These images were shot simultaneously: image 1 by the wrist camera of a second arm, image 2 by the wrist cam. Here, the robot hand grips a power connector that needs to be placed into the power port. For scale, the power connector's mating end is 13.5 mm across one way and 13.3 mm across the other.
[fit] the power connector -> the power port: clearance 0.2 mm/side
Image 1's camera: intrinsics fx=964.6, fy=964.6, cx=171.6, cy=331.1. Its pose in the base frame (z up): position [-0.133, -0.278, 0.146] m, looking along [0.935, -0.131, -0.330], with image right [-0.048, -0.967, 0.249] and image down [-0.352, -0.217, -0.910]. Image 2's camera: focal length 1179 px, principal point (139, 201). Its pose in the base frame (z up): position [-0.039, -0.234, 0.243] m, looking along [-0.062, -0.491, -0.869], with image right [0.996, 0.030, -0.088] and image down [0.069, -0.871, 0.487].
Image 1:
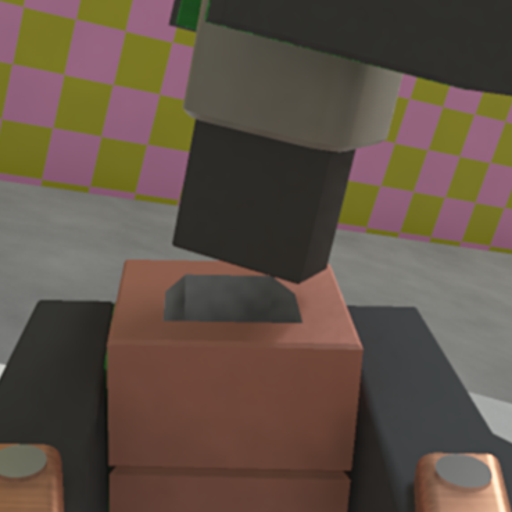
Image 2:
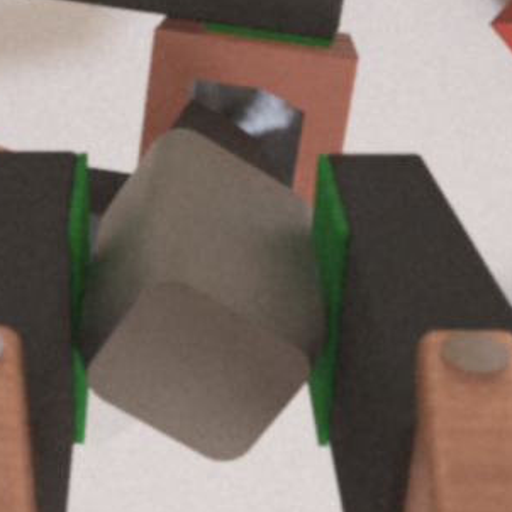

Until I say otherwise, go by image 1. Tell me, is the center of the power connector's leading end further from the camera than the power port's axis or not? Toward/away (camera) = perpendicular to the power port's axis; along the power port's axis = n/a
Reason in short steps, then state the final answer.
Image 1: tip at (259, 254), power port at (230, 297)
Image 2: tip at (208, 172), power port at (240, 144)
Let g be the gap along the axis, d the offset away from image 1's camera, and s the offset to the right in image 1
s ≈ 2.8 mm
In image 1 it looks 4.3 mm out along the axis: 0.93 g + 0.36 d - 0.01 s = 4.3
In image 2 it looks -3.0 mm across the axis (right is positive): 1.0 d - 0.02 s = -3.0
Solving: g = 5.8 mm, d = -2.9 mm
Final answer: no
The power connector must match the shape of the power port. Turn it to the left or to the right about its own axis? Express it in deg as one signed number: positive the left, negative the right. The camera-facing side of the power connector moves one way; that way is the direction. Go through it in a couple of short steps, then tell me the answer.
Across its tip, its midline runs from (199, 237) to (322, 273)
Matched to the power port, that would run from (193, 242) to (324, 266)
So it's rolled about 26° to the left
Final answer: -26
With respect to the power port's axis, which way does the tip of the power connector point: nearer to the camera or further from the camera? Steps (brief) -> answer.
If it were straight, the power connector would be seen about 71° from end-on
It's seen about 76° from end-on
Its back end leans 76 - 71 = 5° further from the camera, so its tip points nearer to the camera
Final answer: nearer
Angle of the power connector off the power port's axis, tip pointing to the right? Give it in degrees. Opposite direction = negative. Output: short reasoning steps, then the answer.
Tip at (259, 254)
10 mm back along its center line: (280, 156)
If it were straight, that would be at (264, 156)
The difference has a component of 16.9 px to the right
At about 10.37 px/mm, that's 16.9 / 10.37 = 1.6 mm
Its back end leans asin(1.6 / 10) = 9° that way, so its tip points to the left
Final answer: -9
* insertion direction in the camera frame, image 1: [-0.01, 0.92, 0.40]
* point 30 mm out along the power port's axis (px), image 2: (227, 211)
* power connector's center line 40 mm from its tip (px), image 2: (198, 363)
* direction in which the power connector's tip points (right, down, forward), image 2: [0.08, -0.43, 0.90]
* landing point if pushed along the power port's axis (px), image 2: (211, 161)
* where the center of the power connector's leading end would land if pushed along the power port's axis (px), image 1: (256, 308)
